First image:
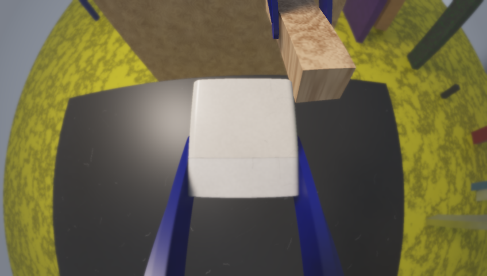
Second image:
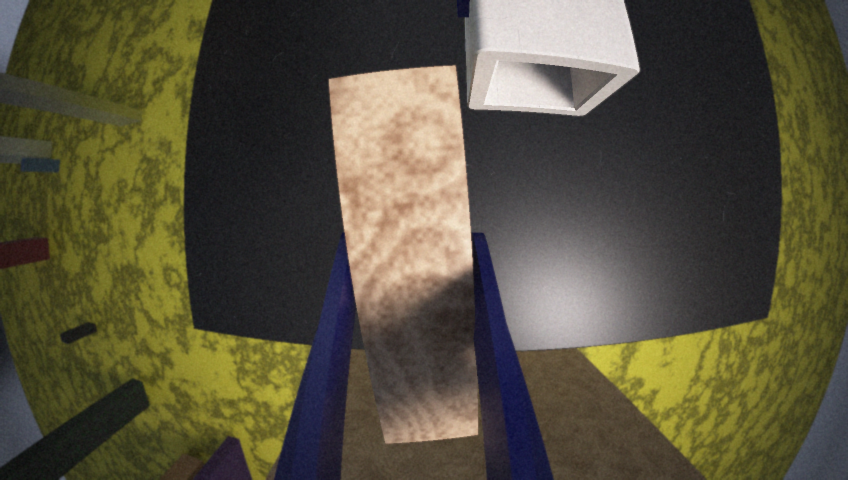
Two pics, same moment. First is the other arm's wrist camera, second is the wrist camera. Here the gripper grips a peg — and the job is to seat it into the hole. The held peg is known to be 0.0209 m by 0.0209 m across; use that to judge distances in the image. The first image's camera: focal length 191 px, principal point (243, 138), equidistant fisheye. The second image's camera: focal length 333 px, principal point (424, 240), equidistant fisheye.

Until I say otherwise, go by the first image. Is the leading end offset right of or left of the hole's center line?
Right
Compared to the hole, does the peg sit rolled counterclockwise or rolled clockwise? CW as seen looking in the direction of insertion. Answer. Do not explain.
Clockwise
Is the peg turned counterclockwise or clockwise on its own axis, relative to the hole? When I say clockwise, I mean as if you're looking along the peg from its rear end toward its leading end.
Clockwise
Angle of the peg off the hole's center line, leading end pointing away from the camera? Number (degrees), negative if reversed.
-8
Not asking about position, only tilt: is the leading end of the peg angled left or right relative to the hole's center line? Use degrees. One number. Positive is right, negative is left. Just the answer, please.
+7
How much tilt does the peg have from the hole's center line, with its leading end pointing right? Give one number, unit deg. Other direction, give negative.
+7
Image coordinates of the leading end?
(324, 86)
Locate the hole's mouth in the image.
(243, 98)
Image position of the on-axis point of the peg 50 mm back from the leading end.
(292, 15)
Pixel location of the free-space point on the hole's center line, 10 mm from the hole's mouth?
(243, 76)
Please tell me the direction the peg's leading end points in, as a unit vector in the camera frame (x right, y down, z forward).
[0.09, 0.92, -0.37]
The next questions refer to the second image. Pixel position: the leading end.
(394, 85)
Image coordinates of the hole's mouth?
(544, 89)
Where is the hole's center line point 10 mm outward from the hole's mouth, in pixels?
(546, 132)
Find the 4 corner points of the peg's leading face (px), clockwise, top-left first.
(328, 79), (455, 65), (443, 92), (350, 102)
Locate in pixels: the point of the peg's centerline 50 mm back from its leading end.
(419, 327)
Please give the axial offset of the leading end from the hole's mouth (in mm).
2.9 mm
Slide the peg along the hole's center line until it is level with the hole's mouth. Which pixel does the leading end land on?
(395, 72)
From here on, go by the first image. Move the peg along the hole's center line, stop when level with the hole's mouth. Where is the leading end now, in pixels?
(325, 93)
